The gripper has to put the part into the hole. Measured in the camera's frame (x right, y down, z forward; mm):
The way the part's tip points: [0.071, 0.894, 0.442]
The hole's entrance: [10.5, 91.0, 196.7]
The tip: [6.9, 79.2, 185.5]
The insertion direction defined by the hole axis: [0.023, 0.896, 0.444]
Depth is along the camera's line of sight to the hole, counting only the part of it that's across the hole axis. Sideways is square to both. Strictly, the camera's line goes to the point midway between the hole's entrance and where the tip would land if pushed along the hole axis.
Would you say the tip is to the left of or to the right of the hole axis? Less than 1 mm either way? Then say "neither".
Left
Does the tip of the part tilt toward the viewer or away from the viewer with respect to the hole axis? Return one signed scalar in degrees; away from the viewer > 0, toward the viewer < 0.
0
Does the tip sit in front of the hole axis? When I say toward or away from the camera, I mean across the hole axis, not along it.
Yes
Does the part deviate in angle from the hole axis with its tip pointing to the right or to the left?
Right
